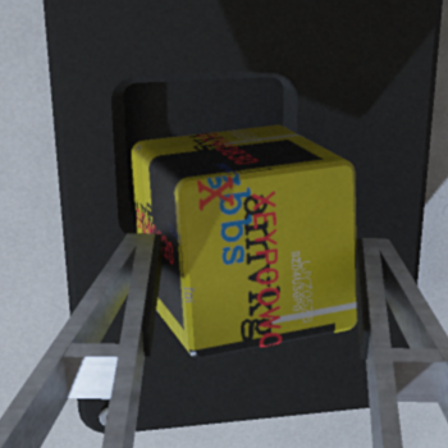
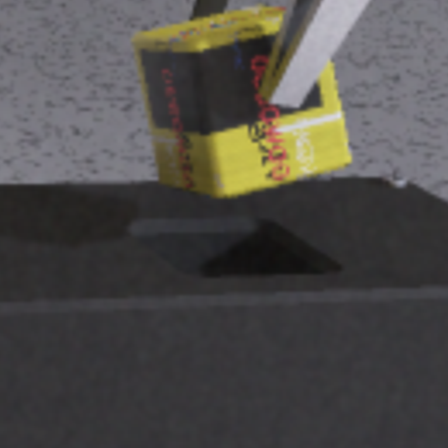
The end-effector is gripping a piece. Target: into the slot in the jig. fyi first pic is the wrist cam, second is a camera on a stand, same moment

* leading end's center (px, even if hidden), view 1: (214, 209)
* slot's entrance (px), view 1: (206, 157)
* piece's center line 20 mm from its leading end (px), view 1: (263, 250)
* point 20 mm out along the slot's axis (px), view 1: (222, 223)
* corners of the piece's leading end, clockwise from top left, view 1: (134, 144), (282, 127), (288, 269), (145, 293)
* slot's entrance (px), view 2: (229, 245)
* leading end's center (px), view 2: (253, 175)
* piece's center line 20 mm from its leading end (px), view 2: (229, 46)
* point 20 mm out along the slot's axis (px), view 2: (243, 118)
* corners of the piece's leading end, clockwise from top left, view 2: (161, 185), (283, 154), (351, 165), (221, 199)
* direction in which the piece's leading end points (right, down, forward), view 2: [0.20, 0.98, 0.06]
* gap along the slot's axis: 11.1 mm
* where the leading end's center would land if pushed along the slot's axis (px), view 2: (246, 245)
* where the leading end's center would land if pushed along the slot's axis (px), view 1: (206, 174)

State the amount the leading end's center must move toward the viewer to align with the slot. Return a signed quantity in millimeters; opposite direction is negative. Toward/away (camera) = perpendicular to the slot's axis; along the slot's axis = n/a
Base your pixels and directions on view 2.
+1.2

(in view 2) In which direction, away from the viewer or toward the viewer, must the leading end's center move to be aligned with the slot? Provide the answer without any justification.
toward

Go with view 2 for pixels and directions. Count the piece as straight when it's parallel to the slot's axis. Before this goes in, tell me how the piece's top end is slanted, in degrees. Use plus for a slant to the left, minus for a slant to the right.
+17°

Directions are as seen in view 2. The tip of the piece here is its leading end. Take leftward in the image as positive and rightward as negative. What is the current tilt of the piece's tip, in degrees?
-17°

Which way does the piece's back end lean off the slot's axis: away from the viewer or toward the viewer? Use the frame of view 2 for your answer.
away

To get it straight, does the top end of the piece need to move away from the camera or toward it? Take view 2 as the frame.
Toward

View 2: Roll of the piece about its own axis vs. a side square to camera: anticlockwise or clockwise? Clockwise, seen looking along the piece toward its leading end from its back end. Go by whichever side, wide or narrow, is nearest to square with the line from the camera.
anticlockwise

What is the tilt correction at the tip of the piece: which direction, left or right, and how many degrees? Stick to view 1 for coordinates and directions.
Right, 14°

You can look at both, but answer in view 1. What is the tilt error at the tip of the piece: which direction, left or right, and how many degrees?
Left, 14°
